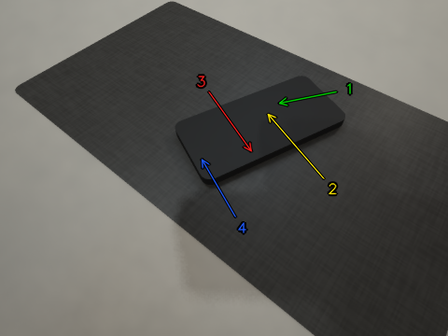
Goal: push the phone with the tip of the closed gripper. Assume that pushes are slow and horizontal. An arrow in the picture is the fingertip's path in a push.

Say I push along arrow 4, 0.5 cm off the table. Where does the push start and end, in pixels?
From (235, 216) to (202, 159)

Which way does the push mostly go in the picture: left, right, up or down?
up

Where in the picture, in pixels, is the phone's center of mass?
(261, 123)

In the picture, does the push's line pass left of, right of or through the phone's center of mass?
Left of it

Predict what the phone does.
It slides, and turns clockwise by about 15° (seen from above).
